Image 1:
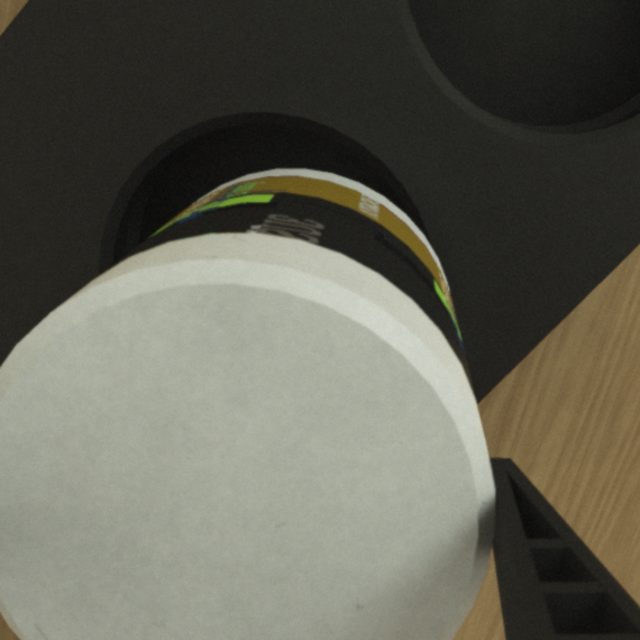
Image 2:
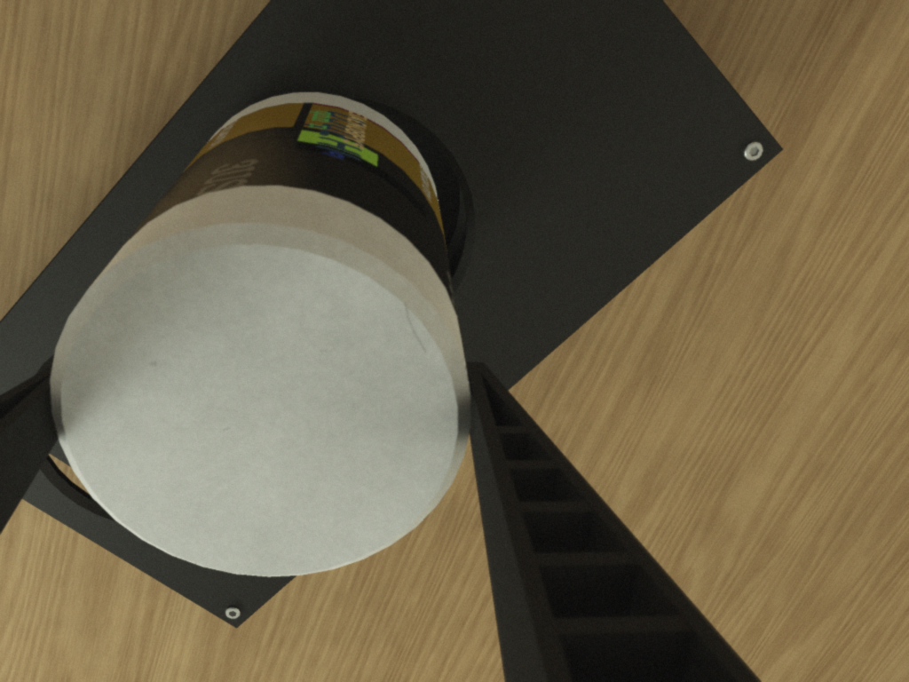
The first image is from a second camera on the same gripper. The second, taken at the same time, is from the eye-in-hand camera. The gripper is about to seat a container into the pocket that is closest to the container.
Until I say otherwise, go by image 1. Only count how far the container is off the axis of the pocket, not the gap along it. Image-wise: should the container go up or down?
Up
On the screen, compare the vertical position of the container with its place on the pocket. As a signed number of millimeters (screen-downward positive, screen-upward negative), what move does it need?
-6 mm
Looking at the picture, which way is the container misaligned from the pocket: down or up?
Down
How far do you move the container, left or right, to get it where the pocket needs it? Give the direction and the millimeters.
6 mm left
